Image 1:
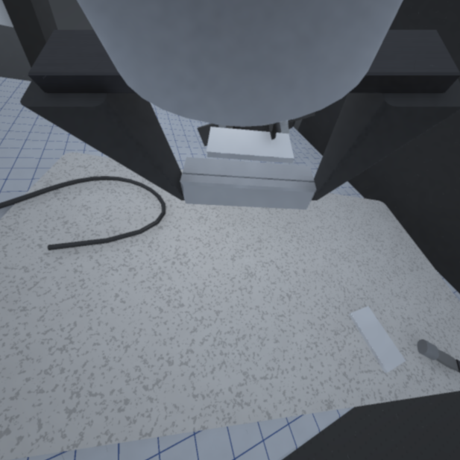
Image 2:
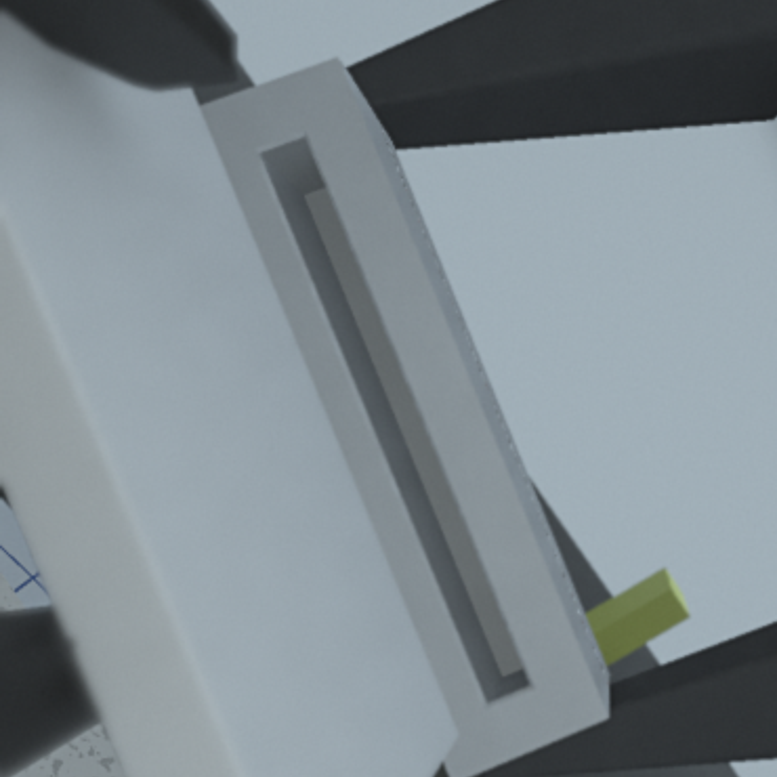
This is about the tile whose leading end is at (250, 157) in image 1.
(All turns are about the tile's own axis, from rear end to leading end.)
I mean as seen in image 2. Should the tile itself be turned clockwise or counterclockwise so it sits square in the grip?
Clockwise
